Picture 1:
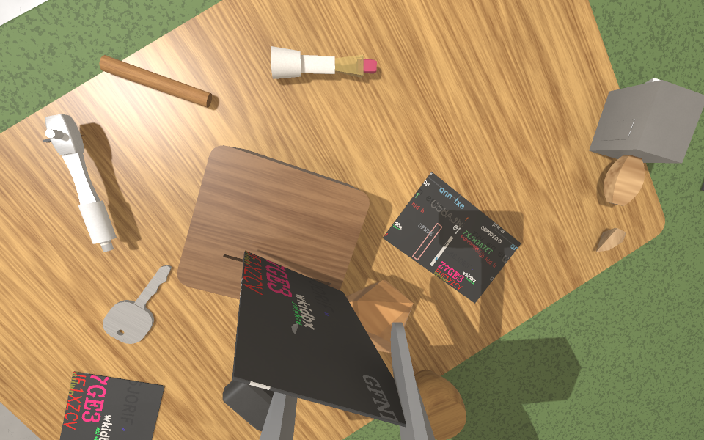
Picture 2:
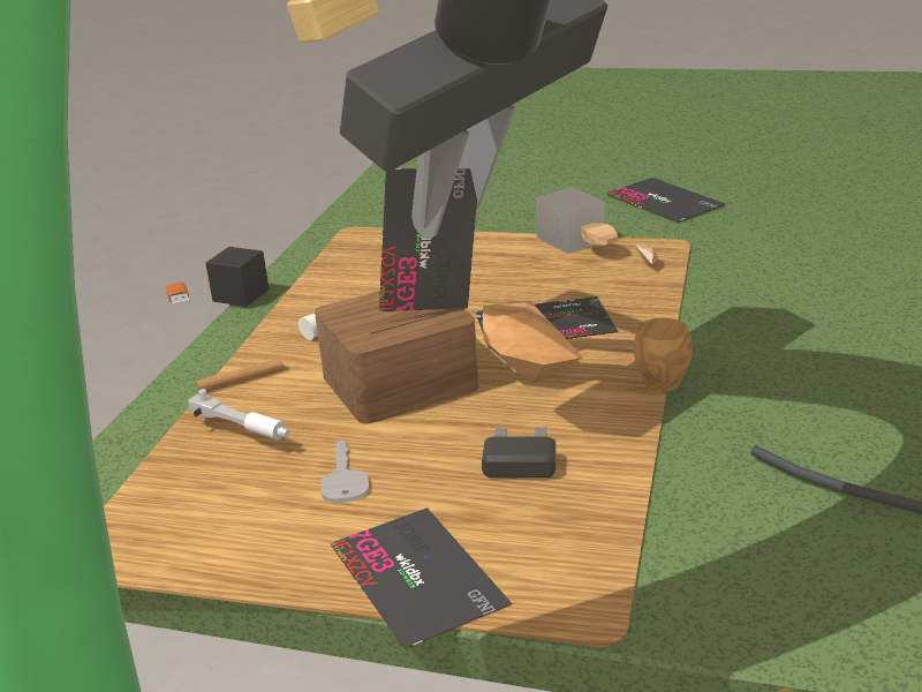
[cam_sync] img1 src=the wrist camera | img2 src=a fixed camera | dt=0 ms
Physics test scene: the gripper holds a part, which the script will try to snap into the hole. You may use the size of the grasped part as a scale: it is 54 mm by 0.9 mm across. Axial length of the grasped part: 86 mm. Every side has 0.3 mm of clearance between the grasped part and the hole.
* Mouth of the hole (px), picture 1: (278, 270)
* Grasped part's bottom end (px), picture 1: (296, 273)
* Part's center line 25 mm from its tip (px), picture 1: (303, 295)
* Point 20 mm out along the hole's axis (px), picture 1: (275, 285)
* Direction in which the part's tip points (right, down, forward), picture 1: [-0.28, -0.23, 0.93]
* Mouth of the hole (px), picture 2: (413, 322)
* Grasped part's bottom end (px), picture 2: (423, 309)
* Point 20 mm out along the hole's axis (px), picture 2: (410, 291)
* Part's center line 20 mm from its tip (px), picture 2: (426, 278)
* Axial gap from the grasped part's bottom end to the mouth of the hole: 4.6 mm
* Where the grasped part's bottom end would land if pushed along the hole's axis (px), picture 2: (424, 316)
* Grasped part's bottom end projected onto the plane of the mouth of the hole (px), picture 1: (296, 269)

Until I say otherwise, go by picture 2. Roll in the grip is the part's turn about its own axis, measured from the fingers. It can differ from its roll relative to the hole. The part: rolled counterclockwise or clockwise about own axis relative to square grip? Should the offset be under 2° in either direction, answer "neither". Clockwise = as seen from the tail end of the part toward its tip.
Clockwise

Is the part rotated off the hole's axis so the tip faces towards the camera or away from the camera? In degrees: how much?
2.9° towards

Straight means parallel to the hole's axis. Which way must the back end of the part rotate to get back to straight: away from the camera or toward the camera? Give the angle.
Toward the camera, 2.9°

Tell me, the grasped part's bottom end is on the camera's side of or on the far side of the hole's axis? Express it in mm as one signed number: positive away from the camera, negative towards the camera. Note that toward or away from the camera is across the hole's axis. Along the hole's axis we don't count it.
+5.8

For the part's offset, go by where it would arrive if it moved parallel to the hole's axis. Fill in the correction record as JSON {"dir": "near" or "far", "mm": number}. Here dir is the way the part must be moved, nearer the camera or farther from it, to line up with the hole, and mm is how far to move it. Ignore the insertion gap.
{"dir": "near", "mm": 5.8}

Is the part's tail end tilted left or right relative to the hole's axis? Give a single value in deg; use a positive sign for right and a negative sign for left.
+8.0

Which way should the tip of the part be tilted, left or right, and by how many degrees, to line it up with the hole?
Right, 8.0 degrees

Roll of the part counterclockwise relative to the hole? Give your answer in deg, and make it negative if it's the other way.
-10.6

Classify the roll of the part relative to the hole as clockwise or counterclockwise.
Clockwise
